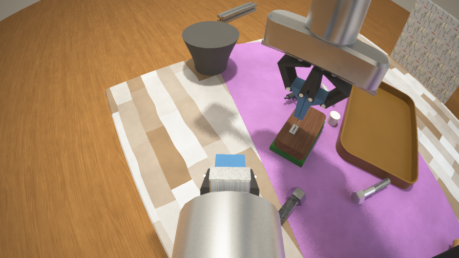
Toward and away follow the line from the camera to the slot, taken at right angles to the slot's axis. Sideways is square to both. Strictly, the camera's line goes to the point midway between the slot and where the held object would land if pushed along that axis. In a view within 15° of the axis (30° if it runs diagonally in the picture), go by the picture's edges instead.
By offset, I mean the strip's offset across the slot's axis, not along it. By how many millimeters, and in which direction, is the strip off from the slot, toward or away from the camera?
3.5 mm away from the camera

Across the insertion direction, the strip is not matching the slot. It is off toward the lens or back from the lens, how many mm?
Back from the lens, 3.5 mm.

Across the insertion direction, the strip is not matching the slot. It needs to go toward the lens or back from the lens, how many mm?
Toward the lens, 3.5 mm.
